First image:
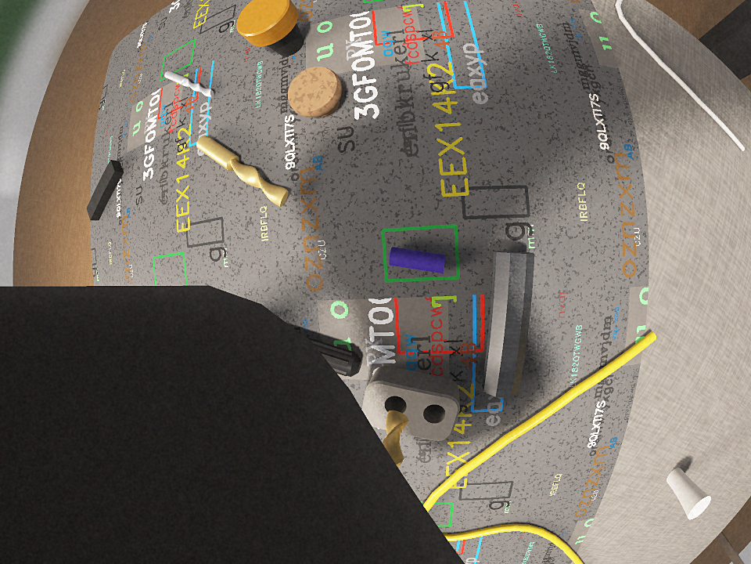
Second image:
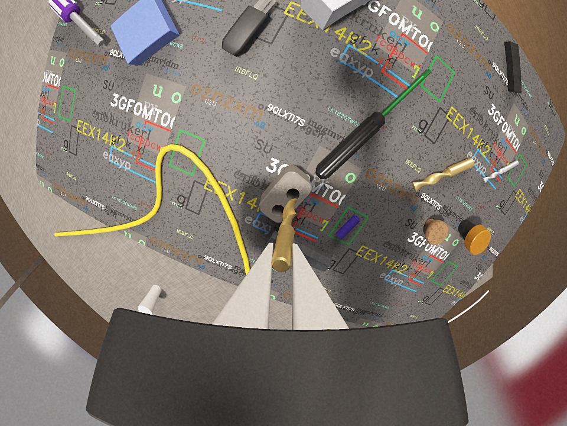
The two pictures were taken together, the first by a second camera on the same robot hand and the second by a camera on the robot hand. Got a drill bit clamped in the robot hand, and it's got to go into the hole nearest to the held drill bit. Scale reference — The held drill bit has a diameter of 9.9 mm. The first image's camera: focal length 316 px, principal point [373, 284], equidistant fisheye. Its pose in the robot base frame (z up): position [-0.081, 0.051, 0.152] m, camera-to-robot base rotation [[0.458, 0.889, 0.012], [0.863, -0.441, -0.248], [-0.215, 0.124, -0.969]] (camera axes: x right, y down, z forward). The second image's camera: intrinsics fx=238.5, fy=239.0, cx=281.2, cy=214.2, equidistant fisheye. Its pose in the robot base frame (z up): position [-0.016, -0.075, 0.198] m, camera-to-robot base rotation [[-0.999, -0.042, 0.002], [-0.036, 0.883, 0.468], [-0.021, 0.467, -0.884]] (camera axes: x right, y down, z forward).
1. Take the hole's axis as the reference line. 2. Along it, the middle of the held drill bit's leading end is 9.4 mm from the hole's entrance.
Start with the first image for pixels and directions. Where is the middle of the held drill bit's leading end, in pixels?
[398, 415]

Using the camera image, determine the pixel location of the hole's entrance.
[395, 405]

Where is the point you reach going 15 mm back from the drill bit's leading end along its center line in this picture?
[394, 436]

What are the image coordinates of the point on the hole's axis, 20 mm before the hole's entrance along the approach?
[388, 428]

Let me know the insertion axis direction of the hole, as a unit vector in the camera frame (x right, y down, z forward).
[0.22, -0.12, 0.97]

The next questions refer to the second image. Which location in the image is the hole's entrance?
[293, 194]

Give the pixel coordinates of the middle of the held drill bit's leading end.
[291, 202]

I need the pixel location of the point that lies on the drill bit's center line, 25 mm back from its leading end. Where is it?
[289, 217]

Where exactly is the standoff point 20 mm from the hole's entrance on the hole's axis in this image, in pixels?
[293, 205]

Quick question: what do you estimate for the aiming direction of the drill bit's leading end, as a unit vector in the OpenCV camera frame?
[0.11, -0.47, 0.88]

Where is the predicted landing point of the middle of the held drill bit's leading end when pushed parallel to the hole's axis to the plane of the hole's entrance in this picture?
[291, 197]

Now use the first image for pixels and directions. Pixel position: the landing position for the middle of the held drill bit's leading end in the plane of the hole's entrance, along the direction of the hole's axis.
[401, 405]

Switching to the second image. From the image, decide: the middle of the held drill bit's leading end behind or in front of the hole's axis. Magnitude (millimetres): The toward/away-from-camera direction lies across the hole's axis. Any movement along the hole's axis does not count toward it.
2.4 mm behind

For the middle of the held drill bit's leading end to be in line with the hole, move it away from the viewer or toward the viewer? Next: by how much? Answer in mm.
2.4 mm toward

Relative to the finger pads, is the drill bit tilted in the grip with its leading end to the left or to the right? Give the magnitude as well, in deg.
5° right

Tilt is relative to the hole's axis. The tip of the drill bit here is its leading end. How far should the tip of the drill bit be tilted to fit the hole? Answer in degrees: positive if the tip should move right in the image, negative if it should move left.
-5°

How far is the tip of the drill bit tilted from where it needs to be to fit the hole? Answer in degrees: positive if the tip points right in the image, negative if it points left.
+5°

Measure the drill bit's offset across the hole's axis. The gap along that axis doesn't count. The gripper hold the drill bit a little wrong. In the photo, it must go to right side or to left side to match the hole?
Right side

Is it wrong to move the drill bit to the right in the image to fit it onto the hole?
No

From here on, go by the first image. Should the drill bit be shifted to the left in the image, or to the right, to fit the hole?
It should be shifted to the left.

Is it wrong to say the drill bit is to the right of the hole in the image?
No
